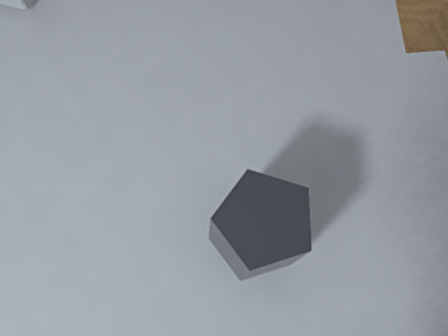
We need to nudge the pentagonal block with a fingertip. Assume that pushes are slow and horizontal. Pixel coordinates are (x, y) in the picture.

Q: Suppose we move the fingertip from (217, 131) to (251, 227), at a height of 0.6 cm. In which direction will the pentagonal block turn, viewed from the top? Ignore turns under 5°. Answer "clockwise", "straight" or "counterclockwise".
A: straight
